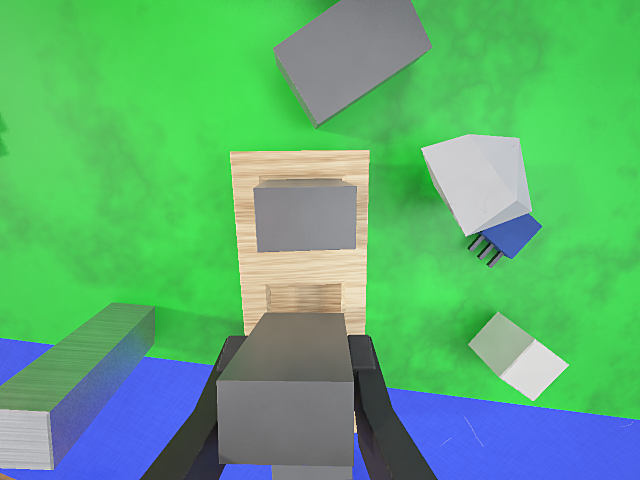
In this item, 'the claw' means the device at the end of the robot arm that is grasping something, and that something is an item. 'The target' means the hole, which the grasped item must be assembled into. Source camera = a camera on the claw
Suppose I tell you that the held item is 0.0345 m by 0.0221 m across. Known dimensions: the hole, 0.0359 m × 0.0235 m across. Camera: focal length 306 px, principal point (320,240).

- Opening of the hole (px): (306,307)
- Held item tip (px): (304,337)
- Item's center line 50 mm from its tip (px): (289,406)
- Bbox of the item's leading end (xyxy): [264, 312, 343, 362]
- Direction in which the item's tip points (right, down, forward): [0.03, -0.06, 1.00]
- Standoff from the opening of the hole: 21.8 mm
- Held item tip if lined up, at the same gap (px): (308,330)
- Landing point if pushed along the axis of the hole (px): (303,313)
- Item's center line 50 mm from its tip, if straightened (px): (308,435)

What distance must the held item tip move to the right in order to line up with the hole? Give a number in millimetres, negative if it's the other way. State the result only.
+1.8

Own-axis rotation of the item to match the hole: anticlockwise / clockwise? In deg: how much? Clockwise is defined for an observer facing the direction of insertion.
Anticlockwise, 1°

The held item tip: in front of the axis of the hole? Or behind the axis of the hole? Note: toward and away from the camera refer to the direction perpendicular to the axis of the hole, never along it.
Behind

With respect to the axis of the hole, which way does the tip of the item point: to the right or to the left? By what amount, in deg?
Right, 6°

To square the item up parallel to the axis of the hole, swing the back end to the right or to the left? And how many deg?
Right, 6°

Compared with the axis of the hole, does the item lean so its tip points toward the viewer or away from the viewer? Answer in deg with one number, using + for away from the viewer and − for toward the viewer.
+11
